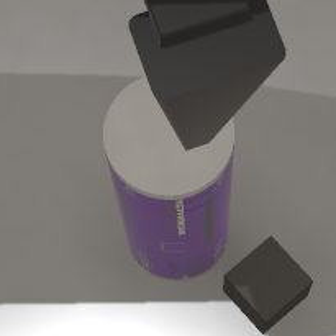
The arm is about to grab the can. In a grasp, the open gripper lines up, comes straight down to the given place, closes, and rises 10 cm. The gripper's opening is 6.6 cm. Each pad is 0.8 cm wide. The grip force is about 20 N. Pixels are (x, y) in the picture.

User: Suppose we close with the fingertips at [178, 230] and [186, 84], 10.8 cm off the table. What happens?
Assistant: It's held firmly, and lifts cleanly.
